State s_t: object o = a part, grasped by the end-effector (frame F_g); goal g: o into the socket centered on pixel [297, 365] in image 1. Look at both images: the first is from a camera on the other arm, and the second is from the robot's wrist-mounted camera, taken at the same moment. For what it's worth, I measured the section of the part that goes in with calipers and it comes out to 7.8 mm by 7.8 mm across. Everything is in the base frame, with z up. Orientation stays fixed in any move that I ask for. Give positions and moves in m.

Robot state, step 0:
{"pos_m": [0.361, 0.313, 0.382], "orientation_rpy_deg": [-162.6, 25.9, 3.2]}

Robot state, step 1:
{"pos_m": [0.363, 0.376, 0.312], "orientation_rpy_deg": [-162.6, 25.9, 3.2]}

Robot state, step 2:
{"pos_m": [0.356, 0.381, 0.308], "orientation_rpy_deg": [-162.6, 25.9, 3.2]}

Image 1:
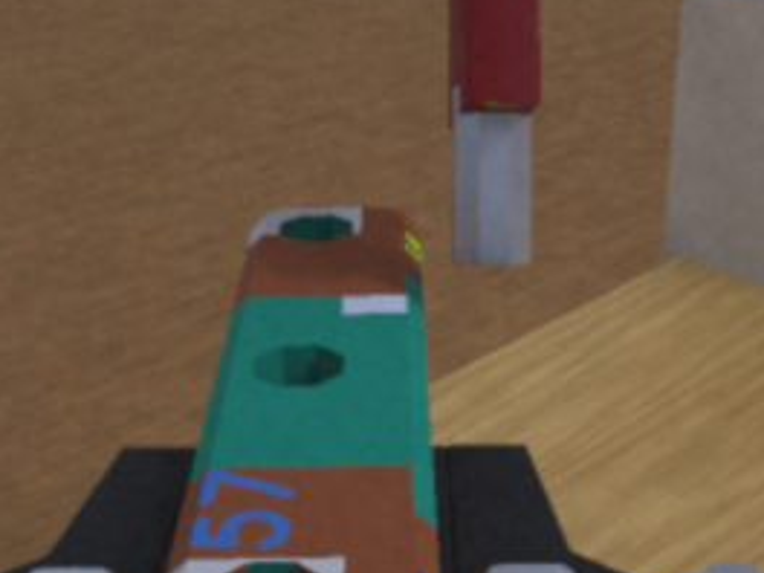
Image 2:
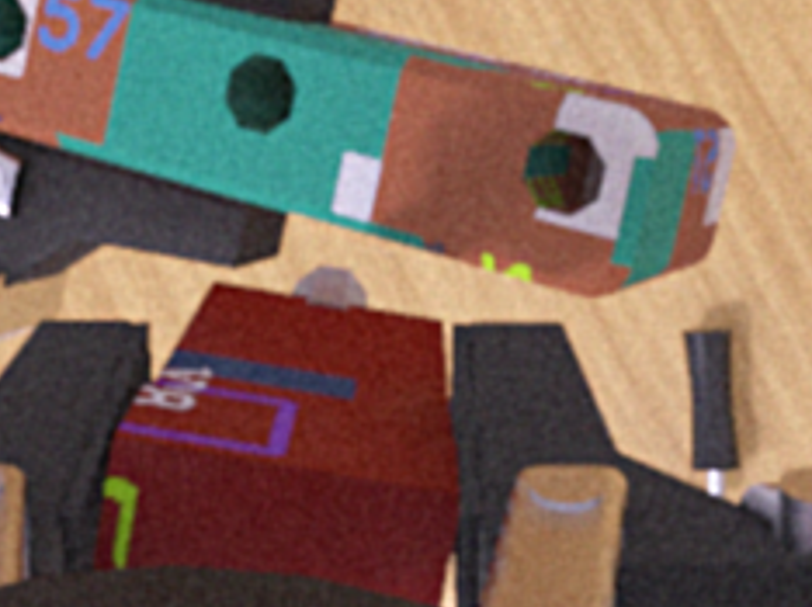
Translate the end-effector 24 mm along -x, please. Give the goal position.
[0.332, 0.381, 0.308]
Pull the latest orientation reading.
[-162.6, 25.9, 3.2]
